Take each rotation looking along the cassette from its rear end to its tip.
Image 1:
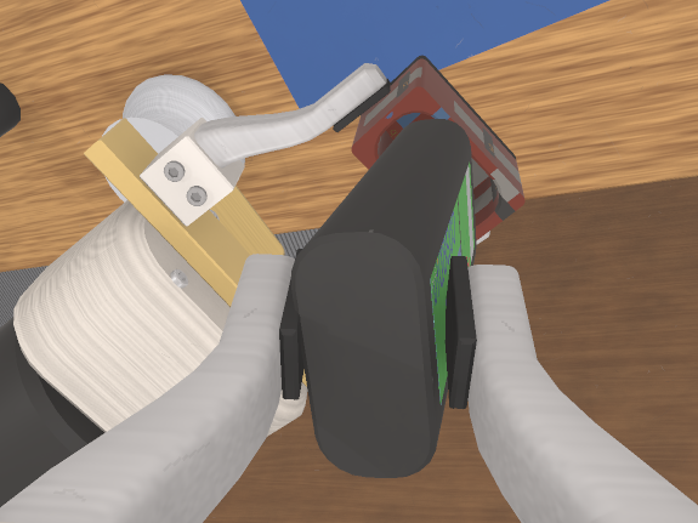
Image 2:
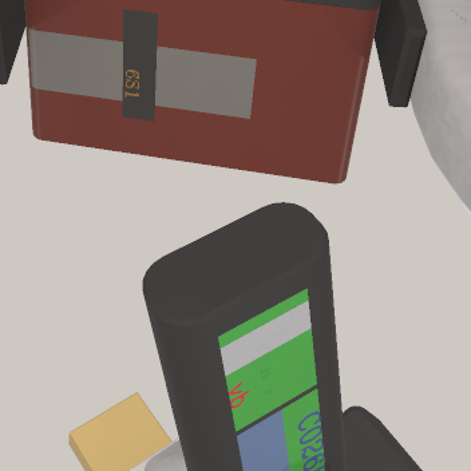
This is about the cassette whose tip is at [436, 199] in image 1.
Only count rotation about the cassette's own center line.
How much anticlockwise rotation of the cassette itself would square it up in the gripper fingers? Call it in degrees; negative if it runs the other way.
-8.7
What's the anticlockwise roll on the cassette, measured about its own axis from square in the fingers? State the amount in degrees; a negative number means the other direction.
8.7
